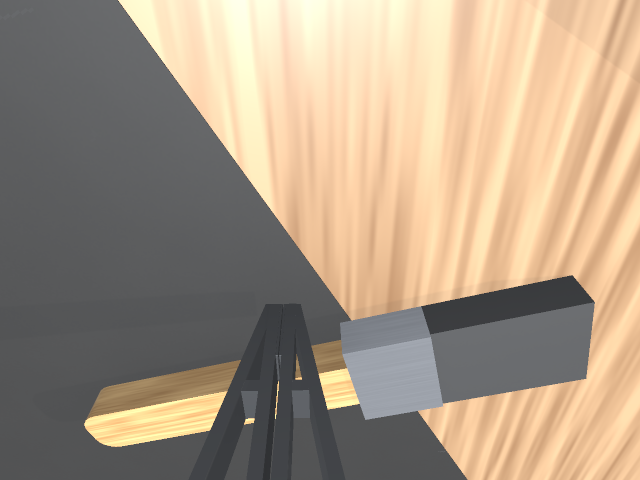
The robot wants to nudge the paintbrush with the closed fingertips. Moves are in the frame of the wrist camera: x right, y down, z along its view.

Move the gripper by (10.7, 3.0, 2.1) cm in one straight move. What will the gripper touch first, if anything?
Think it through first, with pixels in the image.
Path of the gripper's tip: (284, 316) to (600, 393)
Height above the table: 0.7 cm to 0.7 cm
After 1.3 cm, a finger hits the paintbrush at (348, 353).
Answer: The paintbrush
